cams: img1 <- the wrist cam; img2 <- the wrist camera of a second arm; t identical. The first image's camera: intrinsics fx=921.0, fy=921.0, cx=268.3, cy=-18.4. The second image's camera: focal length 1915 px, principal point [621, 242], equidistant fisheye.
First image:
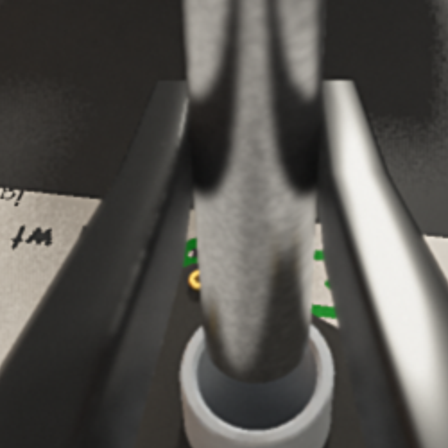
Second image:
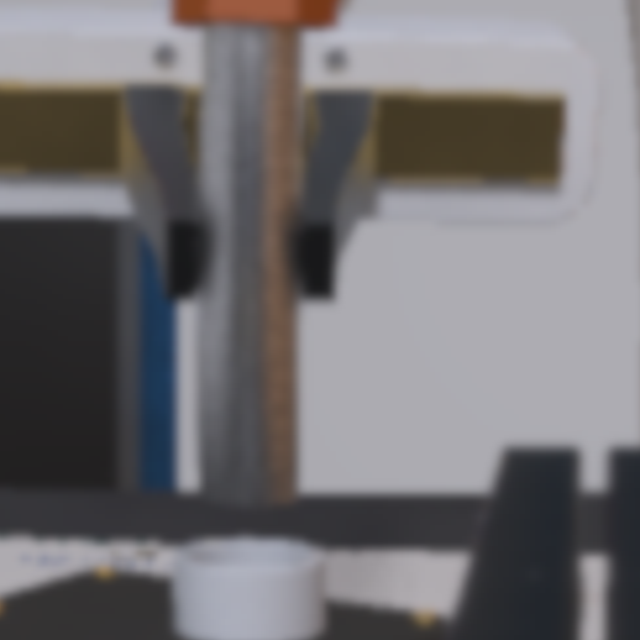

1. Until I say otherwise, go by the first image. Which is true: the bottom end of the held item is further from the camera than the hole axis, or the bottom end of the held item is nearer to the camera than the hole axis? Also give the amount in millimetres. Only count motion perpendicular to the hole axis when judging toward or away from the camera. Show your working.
The first image: lower end at [256, 333], hole at [257, 369]
The second image: lower end at [248, 496], hole at [249, 553]
Let g be the gap along the axis, d the offset away from the first image's camera, and s the offset to the right in the first image
s ≈ 0.0 mm
In the first image it looks 5.0 mm out along the axis: 0.52 g + 0.85 d = 5.0
In the second image it looks 9.2 mm out along the axis: 0.98 g - 0.21 d - 0.01 s = 9.2
Solving: g = 9.4 mm, d = 0.1 mm
Answer: Further, 0.1 mm
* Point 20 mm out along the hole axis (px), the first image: [256, 292]
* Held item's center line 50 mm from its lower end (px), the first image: [254, 92]
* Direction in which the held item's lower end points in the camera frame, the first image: [0.00, 0.81, 0.59]
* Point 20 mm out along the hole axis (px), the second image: [249, 431]
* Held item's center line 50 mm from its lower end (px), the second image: [250, 183]
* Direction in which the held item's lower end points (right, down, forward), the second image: [-0.02, 1.00, 0.05]
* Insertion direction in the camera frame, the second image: [-0.02, 1.00, 0.05]
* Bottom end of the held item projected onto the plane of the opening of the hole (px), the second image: [249, 553]
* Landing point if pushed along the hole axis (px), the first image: [257, 368]
